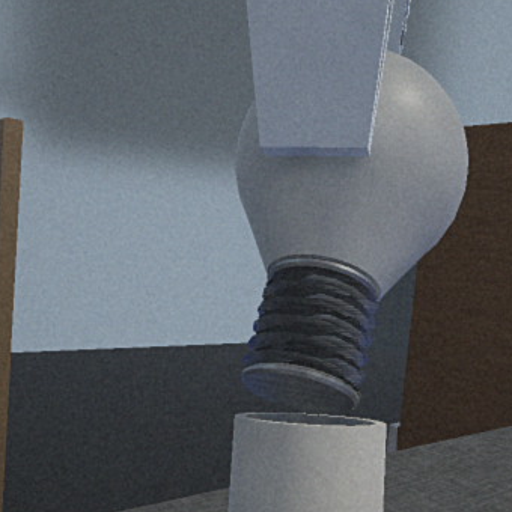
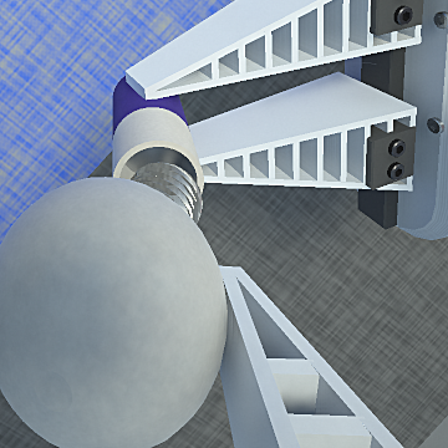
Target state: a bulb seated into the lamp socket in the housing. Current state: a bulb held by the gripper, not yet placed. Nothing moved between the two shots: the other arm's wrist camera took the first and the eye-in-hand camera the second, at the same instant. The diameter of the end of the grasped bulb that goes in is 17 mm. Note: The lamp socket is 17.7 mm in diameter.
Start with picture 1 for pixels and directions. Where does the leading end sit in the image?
(298, 394)
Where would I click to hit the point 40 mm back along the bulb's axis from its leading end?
(351, 160)
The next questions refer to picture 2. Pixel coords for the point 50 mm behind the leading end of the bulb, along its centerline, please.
(74, 353)
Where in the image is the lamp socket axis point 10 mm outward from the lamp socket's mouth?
(162, 208)
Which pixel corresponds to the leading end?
(165, 197)
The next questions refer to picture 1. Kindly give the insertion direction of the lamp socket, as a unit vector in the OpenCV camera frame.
[-0.06, 0.99, -0.11]
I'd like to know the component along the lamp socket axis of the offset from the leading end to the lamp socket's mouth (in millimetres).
3.3 mm
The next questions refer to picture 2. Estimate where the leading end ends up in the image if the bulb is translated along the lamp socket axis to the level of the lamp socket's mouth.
(164, 189)
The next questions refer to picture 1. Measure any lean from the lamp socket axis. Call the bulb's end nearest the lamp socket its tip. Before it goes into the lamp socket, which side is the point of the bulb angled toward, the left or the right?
It's angled toward the left.
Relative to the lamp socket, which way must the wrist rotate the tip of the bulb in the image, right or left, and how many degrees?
Right, 9.1 degrees
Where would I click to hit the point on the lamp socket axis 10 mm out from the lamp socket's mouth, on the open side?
(314, 345)
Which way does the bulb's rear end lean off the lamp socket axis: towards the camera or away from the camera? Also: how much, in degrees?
away, 19.0 degrees
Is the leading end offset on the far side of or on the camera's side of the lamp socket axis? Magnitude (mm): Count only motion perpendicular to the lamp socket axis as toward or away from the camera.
camera's side, 1.2 mm
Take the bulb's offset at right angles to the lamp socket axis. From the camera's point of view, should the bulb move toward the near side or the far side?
Toward the far side.
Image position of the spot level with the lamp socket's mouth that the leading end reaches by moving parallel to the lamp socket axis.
(297, 418)
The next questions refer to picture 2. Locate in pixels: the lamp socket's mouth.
(158, 182)
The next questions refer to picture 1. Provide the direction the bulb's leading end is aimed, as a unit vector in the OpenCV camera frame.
[-0.22, 0.88, -0.42]
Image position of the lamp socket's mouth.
(310, 419)
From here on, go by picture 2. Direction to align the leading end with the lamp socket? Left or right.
left
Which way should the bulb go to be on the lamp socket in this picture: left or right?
left
